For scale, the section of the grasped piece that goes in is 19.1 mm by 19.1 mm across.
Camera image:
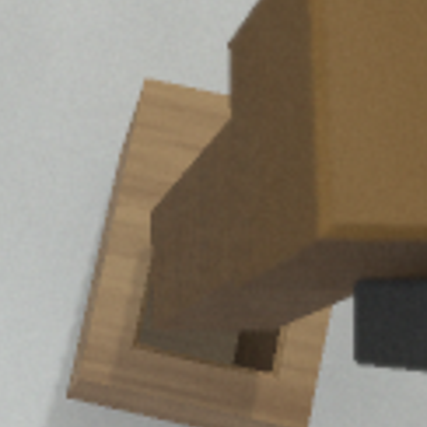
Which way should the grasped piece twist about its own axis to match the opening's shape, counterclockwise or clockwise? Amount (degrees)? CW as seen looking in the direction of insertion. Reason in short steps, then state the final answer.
Across its tip, its midline runs from [209, 212] to [212, 330]
Matched to the opening, that would run from [222, 214] to [198, 328]
So it's rolled about 13° counterclockwise
So: 13° clockwise

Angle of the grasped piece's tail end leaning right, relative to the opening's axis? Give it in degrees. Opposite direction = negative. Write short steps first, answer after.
Tip at [210, 271]
50 mm back along its center line: [293, 211]
If it were straight, that would be at [267, 213]
The difference has a component of 26.4 px right
At about 8.12 px/mm, that's 26.4 / 8.12 = 3.3 mm
Its tail end leans asin(3.3 / 50) = 4° that way, so its tip points left
So: +4

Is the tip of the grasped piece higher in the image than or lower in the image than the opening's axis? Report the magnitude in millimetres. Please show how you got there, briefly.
Tip at [210, 271], opening at [219, 292]
Gap along the axis ≈ 2.8 mm
Pushed straight in, it lands at [208, 273]
Its miss has a component of 19.1 px up in the image
Scale that way ≈ 6.13 px/mm
Offset = 19.1 / 6.13 = 3.1 mm
So: 3.1 mm higher

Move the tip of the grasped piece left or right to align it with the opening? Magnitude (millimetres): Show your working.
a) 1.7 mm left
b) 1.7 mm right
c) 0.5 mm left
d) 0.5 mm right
Tip at [210, 271], opening at [219, 292]
Gap along the axis ≈ 2.8 mm
Pushed straight in, it lands at [208, 273]
Its miss has a component of 10.5 px left
Scale that way ≈ 6.22 px/mm
Offset = 10.5 / 6.22 = 1.7 mm
So: b

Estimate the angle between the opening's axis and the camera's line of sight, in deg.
11

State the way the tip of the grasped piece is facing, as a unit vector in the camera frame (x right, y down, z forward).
[-0.03, 0.16, 0.99]
